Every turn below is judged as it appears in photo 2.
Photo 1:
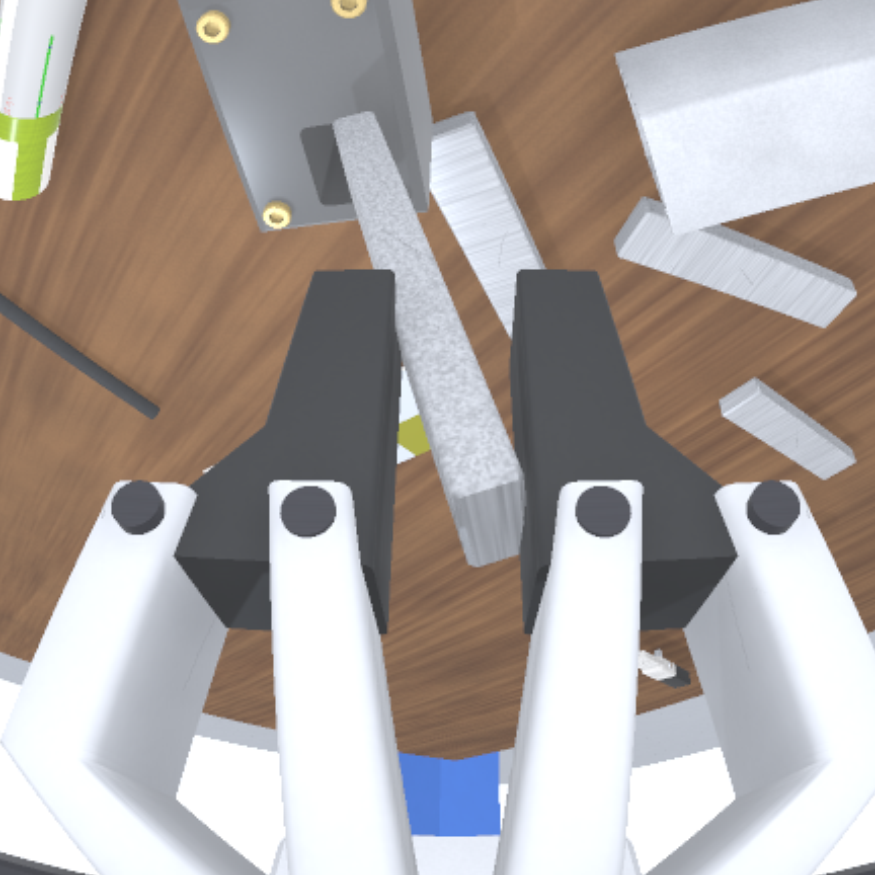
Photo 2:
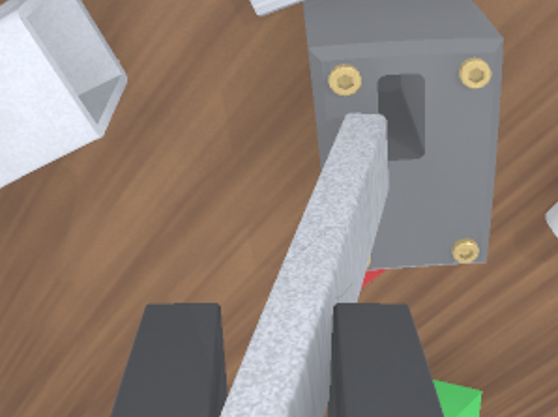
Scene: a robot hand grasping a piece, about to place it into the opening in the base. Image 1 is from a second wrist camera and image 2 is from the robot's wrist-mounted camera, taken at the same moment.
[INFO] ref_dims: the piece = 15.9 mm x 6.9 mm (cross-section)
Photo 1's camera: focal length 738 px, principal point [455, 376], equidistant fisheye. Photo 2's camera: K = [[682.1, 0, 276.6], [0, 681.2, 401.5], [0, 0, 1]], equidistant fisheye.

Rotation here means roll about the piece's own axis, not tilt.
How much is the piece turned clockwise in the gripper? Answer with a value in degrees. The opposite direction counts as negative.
-7
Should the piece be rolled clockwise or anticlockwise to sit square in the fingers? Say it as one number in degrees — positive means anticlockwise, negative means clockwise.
-7
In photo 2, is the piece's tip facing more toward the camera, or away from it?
Away
